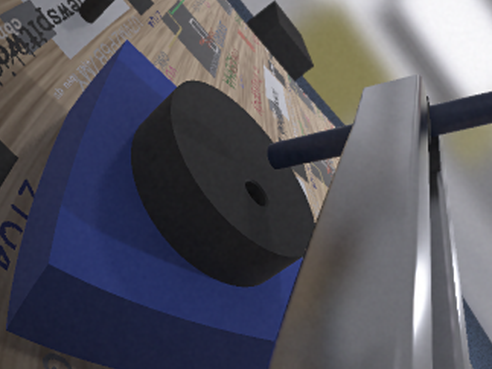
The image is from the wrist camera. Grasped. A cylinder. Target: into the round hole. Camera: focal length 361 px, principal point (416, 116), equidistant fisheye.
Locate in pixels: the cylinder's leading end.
(275, 156)
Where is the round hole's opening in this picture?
(257, 192)
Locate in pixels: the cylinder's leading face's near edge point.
(268, 159)
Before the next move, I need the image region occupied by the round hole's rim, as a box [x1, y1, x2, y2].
[246, 180, 267, 205]
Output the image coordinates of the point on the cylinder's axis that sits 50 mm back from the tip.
(404, 127)
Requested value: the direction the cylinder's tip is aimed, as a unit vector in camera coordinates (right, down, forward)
[-0.96, 0.22, 0.18]
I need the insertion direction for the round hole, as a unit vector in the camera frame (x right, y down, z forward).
[-0.81, 0.59, -0.04]
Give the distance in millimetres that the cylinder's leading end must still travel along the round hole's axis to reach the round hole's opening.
10 mm
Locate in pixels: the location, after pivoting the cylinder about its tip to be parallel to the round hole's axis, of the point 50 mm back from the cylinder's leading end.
(383, 74)
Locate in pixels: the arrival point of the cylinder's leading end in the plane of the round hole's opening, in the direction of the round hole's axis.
(256, 171)
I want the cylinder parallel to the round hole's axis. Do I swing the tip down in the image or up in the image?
Down
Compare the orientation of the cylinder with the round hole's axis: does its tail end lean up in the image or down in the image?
Down
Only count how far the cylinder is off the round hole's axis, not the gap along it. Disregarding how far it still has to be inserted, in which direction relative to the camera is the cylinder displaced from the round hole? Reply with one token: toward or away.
away
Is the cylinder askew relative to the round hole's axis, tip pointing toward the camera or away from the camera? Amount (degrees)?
Away, 16.3 degrees
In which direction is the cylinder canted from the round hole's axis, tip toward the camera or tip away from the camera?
Away
